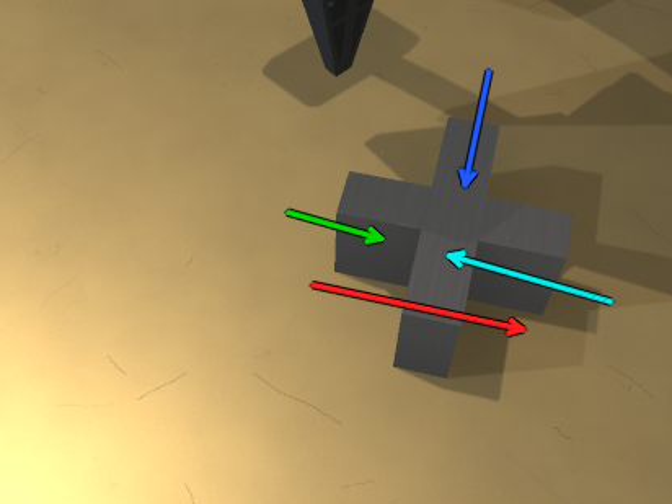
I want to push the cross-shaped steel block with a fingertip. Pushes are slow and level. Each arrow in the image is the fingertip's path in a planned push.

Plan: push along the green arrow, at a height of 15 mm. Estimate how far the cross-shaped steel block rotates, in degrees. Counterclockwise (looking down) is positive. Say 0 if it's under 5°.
0
